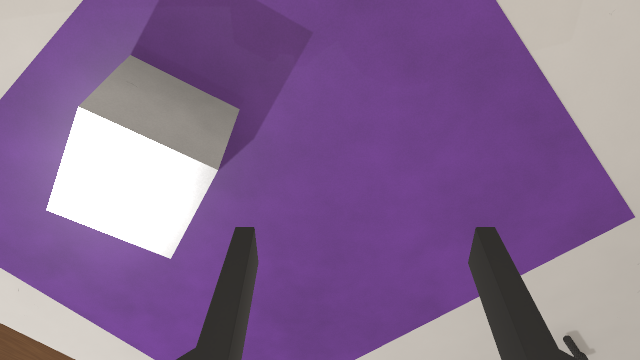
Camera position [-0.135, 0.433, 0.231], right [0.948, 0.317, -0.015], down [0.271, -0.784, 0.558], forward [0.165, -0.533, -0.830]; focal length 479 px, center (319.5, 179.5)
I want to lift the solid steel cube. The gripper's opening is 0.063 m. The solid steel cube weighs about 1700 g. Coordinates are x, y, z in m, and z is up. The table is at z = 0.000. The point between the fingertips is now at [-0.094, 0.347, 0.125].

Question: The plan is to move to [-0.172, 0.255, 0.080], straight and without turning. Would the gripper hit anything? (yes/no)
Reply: no

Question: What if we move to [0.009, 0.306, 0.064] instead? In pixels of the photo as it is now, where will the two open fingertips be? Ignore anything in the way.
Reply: [460, 275] and [592, 275]

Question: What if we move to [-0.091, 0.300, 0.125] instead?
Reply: [231, 345] and [412, 346]
